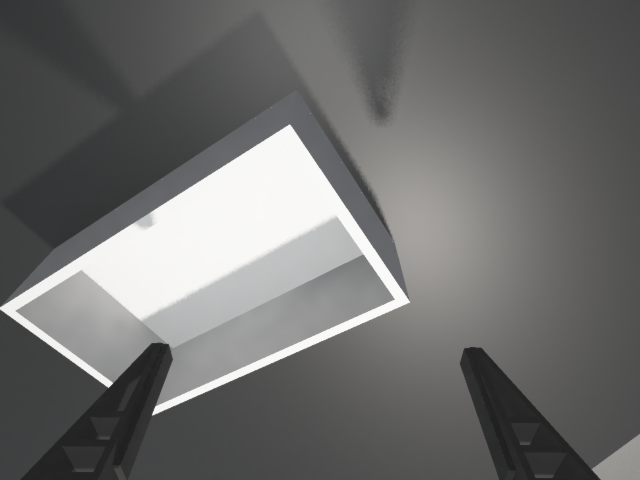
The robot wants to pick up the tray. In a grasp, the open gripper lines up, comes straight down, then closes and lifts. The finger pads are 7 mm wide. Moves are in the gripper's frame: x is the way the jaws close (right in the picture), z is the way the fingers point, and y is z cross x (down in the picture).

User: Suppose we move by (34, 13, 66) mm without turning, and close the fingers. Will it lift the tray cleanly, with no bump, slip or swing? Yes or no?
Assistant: Yes
